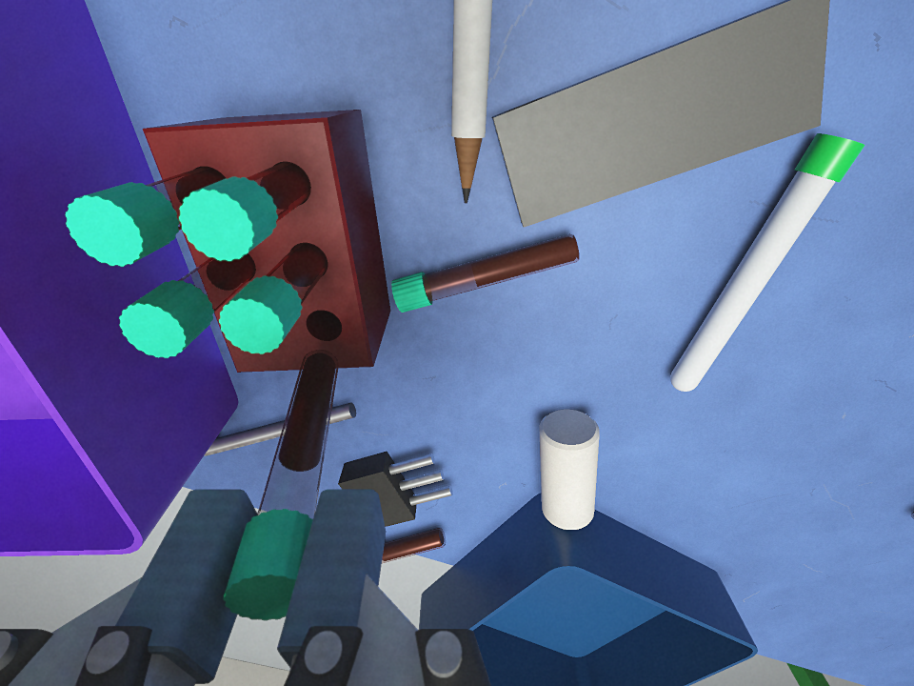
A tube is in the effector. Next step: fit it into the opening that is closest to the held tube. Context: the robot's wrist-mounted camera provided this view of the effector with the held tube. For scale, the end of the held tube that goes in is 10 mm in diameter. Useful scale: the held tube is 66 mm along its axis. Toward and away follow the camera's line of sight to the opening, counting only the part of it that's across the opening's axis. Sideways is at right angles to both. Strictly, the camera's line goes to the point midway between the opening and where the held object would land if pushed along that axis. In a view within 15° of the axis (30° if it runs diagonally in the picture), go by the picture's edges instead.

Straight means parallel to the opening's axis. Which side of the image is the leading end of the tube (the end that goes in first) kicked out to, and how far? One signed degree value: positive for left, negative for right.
7°

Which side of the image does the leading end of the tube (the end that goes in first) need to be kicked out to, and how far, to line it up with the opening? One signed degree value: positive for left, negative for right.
-7°

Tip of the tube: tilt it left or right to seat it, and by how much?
Right by 7°

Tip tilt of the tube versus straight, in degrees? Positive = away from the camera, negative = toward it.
+5°

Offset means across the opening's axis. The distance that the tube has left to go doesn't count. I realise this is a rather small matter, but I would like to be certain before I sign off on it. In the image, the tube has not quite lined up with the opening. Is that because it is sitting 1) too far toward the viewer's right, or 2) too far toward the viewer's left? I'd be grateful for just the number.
1

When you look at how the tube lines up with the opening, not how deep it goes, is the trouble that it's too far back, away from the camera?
Yes
